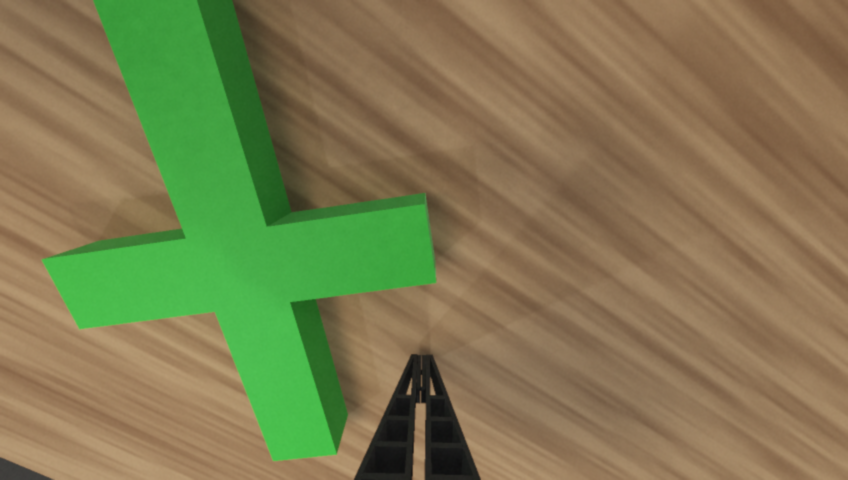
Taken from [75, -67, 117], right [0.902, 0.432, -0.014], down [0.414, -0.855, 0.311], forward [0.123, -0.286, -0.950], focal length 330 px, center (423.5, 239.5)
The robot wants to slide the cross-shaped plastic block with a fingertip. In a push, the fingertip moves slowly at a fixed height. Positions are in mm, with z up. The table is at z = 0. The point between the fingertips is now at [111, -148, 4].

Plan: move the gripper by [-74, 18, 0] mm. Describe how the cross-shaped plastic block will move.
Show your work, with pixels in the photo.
The push goes from [421, 361] to [260, 249].
In the photo, it goes mostly left.
The center of mass is at [254, 260]. Projected to the push's height, it's at [262, 254].
The push's line passes through the center of mass.
Pushing left, through the center of mass, slides it with almost no turn.
Answer: It slides along with almost no turn.
